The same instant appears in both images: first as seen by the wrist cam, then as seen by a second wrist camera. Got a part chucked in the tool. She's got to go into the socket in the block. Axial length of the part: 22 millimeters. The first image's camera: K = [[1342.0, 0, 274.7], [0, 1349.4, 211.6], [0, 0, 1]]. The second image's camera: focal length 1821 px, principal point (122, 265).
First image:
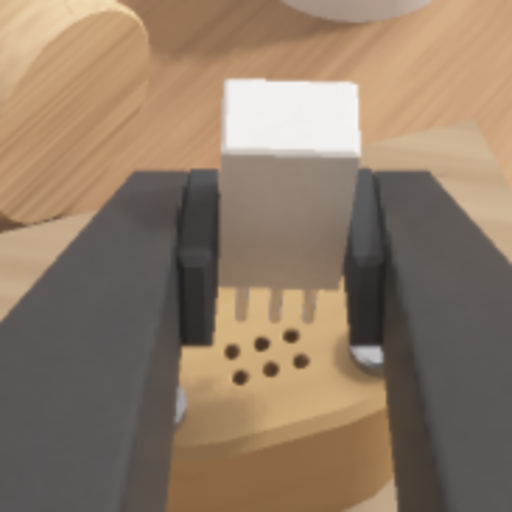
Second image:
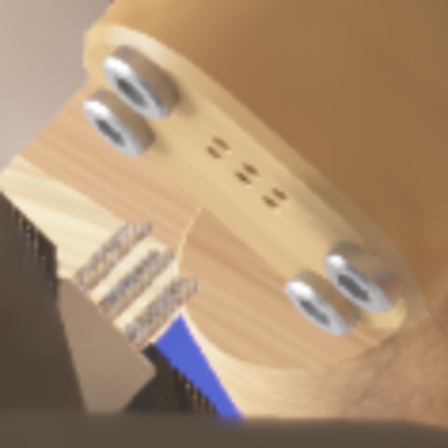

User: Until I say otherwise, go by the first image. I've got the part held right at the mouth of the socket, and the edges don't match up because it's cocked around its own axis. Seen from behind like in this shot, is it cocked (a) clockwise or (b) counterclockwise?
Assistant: a
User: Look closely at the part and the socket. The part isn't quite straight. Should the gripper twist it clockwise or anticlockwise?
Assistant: anticlockwise
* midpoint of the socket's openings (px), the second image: (247, 175)
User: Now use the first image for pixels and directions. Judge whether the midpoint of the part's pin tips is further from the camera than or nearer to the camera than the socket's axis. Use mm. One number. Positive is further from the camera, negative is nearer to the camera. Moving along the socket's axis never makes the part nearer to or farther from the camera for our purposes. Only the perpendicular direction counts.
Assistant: 0
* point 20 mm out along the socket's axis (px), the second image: (50, 395)
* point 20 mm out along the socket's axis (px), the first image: (262, 204)
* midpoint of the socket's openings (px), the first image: (265, 356)
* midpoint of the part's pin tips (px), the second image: (164, 252)
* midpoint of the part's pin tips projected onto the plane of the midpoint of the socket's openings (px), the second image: (240, 167)
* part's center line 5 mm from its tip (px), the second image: (113, 304)
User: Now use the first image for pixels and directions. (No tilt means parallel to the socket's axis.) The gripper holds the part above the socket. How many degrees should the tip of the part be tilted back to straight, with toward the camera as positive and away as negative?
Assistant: +2°
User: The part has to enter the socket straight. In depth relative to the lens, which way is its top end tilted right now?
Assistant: Toward the lens
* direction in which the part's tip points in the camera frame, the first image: [-0.05, 0.59, 0.81]
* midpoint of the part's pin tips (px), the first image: (274, 303)
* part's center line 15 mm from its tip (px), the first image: (284, 185)
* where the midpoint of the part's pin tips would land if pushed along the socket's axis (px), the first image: (275, 358)
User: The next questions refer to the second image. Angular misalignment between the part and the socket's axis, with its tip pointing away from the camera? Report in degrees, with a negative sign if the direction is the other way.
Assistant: 3
